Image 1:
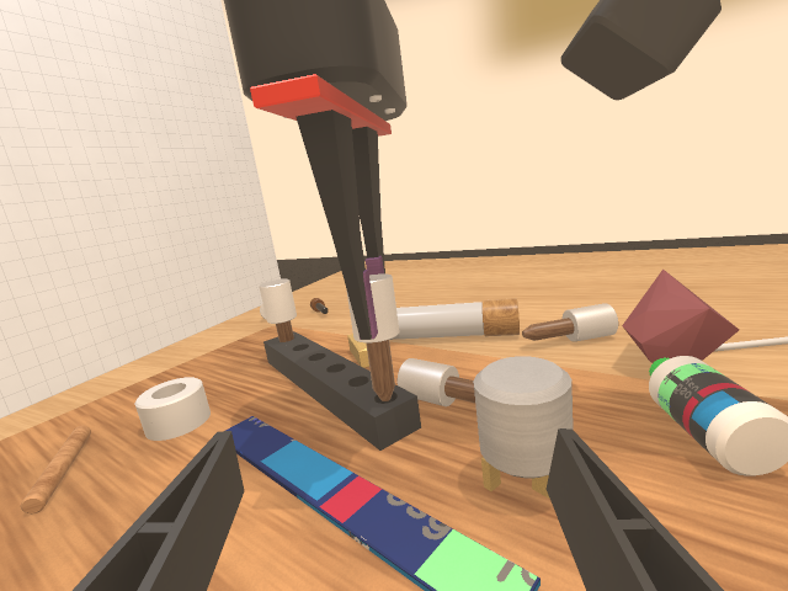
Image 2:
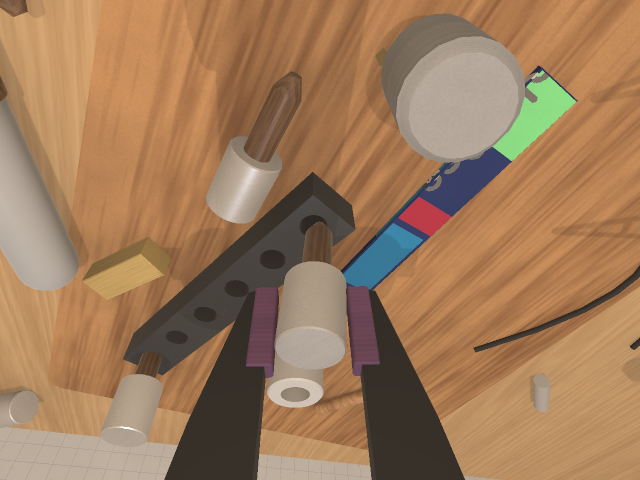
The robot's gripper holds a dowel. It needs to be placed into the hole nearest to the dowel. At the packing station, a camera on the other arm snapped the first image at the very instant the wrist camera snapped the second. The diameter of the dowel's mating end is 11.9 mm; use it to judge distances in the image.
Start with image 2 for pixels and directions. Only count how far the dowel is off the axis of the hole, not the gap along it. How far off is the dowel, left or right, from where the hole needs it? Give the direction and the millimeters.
2.8 mm right

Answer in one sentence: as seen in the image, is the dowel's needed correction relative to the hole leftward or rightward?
Its needed correction is leftward.

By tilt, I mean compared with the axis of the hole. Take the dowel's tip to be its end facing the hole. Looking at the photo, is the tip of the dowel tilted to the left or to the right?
To the right.

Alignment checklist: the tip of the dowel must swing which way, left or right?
left
